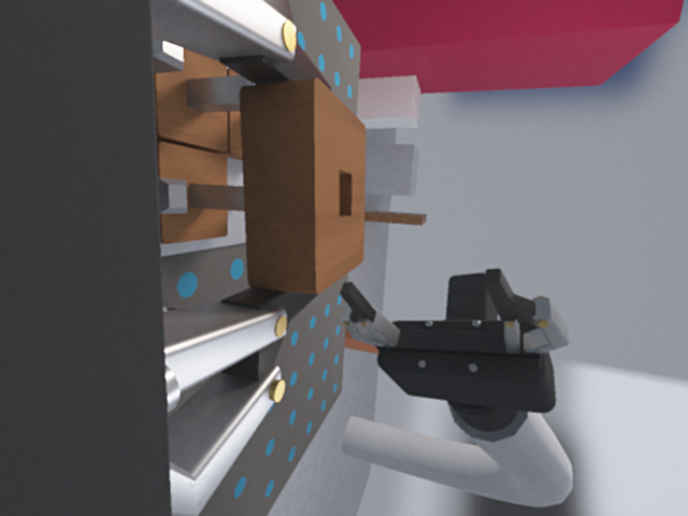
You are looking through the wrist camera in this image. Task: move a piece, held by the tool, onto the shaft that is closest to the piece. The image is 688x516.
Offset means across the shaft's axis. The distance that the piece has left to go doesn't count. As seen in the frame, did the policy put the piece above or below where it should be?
Above

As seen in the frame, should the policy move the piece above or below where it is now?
Below

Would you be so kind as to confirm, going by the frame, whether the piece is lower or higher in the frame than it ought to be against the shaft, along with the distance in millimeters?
Higher, 2.6 mm

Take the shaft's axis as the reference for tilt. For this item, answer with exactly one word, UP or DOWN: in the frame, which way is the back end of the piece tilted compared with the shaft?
UP

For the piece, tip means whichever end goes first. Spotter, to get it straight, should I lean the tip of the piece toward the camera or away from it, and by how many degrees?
Away from the camera, 2°

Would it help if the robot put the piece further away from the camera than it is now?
Yes

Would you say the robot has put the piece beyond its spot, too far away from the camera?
No
